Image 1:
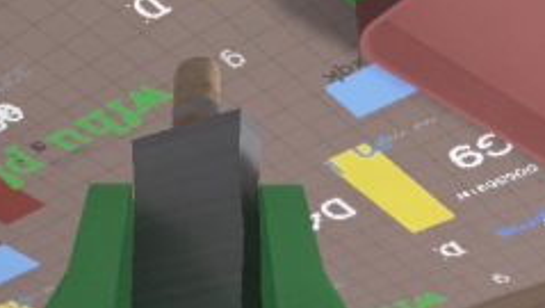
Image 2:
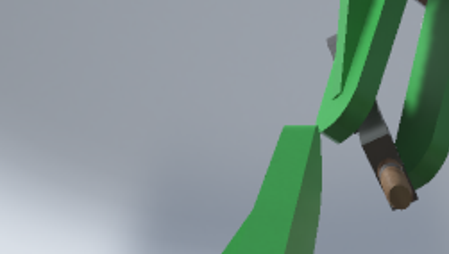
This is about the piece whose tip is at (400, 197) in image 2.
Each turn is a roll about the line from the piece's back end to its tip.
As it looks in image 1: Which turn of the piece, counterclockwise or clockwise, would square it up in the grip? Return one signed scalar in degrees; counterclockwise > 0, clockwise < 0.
-30.0
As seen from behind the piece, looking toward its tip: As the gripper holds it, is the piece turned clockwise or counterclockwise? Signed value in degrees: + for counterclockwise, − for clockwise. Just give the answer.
30.0
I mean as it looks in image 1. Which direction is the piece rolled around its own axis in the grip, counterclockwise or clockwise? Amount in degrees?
Counterclockwise, 30.0°
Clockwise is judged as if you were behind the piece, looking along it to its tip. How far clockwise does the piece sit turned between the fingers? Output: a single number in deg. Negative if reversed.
-30.0
